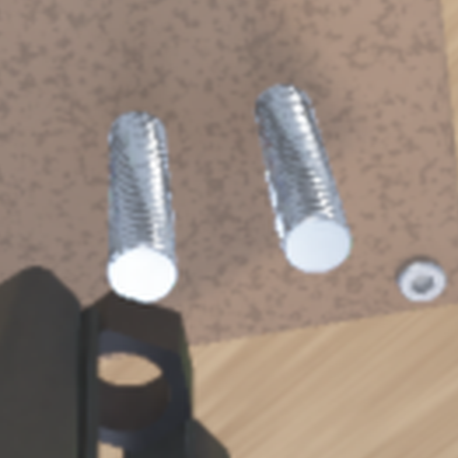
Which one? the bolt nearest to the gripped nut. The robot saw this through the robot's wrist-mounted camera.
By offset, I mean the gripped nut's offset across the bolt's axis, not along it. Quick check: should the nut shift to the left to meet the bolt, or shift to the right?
It should shift to the right.
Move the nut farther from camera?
Yes
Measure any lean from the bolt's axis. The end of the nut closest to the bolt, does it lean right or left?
It leans right.
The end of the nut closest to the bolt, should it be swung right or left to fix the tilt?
It should be swung left.
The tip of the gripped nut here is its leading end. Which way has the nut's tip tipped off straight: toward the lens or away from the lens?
Away from the lens, by 6°.
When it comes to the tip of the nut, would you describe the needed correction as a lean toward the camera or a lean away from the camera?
Toward
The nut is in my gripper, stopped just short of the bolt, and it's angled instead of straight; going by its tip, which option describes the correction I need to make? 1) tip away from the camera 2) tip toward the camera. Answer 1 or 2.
2
